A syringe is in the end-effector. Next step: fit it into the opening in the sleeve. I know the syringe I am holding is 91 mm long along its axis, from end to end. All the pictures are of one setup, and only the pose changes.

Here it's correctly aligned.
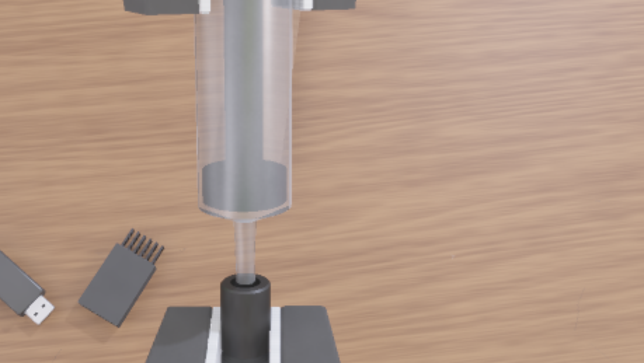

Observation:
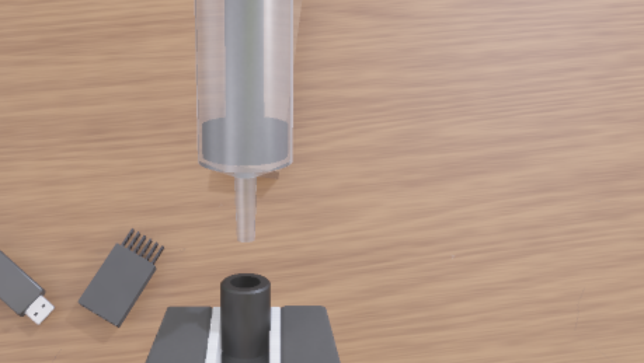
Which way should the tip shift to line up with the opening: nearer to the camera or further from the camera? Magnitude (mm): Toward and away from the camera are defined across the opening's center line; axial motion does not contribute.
0 mm
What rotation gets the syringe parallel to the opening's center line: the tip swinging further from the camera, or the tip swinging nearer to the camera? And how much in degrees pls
0.0°
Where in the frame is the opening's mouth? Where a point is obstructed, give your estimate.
(245, 282)

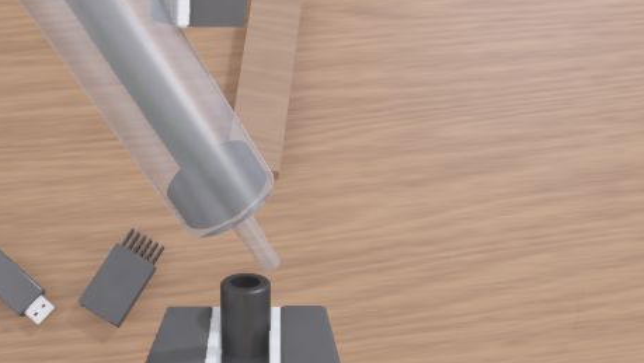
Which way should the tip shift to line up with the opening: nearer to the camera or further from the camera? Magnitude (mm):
Further, 11 mm
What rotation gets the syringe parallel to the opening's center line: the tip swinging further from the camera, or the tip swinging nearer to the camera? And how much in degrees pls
Nearer, 15.5°
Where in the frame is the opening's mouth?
(245, 282)

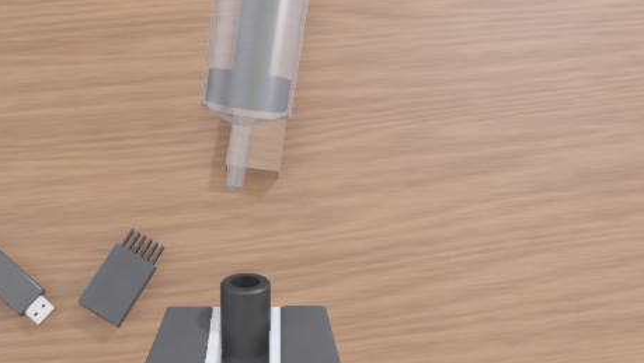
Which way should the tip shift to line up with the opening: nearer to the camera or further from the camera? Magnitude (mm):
Nearer, 6 mm
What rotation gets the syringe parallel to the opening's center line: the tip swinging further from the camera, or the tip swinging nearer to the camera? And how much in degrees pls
Further, 3.4°
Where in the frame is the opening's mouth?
(245, 282)

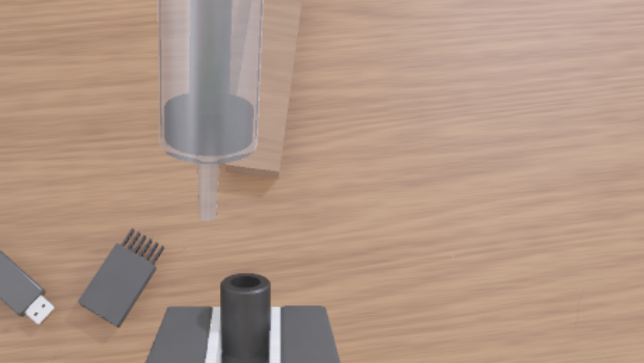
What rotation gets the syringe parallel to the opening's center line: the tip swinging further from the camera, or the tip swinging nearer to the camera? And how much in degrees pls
Nearer, 11.6°
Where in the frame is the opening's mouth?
(245, 282)

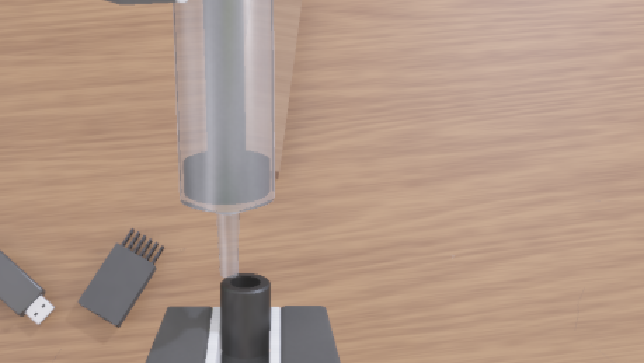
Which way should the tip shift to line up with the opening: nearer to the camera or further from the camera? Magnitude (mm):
Further, 2 mm
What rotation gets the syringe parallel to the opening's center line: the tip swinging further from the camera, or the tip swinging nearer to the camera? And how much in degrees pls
Nearer, 1.4°
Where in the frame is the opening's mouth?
(245, 282)
